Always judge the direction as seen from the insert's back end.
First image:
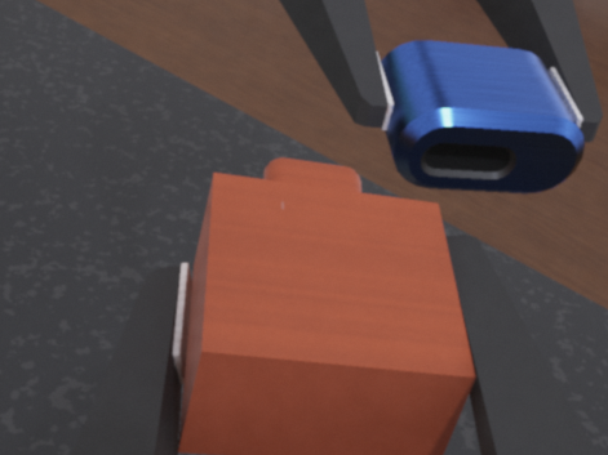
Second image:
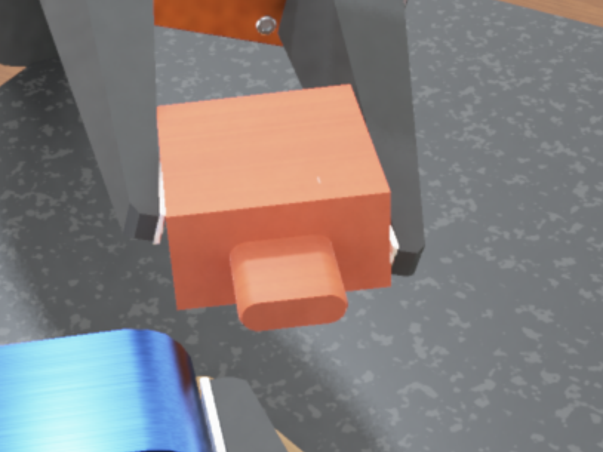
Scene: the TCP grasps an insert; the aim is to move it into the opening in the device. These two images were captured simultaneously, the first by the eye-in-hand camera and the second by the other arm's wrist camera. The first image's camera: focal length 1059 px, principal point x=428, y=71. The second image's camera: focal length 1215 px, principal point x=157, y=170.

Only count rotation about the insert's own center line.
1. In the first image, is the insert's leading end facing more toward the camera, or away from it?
away
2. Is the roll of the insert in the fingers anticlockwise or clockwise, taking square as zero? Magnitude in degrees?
clockwise, 17.5°
